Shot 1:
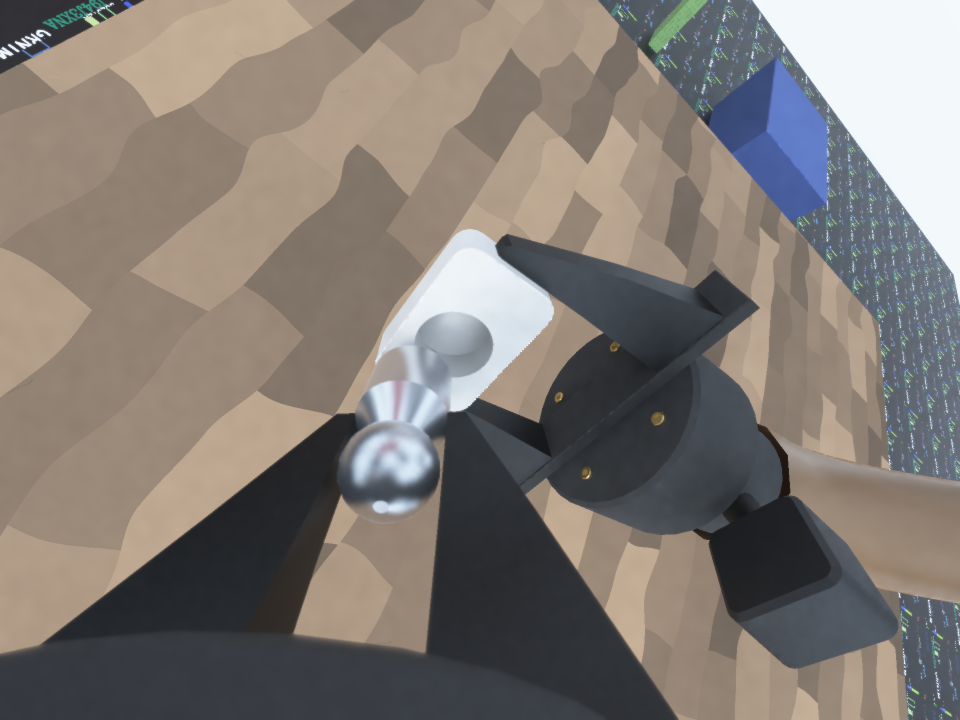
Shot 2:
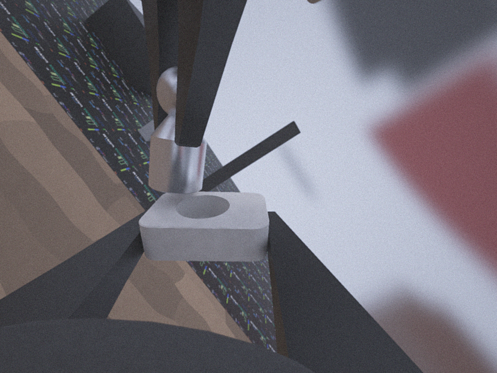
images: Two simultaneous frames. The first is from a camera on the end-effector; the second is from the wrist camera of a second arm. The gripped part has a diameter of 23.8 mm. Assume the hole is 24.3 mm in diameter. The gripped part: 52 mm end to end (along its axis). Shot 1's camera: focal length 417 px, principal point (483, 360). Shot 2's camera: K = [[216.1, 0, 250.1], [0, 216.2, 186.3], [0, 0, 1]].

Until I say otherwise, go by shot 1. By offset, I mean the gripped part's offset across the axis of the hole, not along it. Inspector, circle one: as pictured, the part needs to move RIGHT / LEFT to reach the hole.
Right

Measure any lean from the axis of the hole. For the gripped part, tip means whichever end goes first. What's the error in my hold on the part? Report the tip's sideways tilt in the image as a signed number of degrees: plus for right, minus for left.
2°

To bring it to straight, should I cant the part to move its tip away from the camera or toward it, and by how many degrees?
Tip toward the camera, 10°

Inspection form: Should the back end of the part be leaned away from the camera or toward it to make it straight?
The back end should be leaned 10° away from the camera.

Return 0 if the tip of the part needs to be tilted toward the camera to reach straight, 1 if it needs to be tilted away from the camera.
0

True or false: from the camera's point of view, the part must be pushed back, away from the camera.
False
